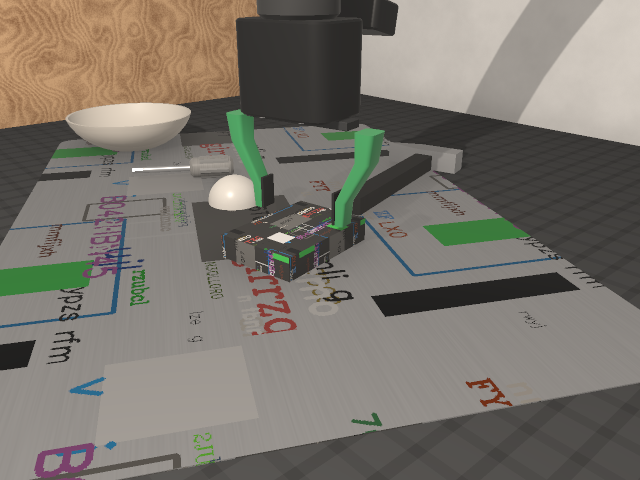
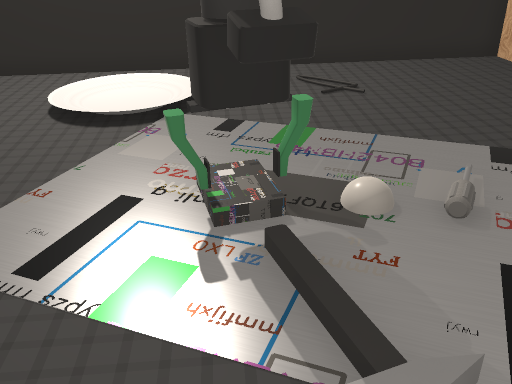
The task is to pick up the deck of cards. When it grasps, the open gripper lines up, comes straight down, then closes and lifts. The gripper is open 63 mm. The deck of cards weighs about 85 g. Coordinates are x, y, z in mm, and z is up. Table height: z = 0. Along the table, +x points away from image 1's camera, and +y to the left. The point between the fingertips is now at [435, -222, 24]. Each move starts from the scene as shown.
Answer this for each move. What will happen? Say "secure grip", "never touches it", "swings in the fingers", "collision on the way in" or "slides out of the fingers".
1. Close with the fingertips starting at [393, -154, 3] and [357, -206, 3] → never touches it
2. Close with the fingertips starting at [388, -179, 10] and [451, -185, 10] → slides out of the fingers
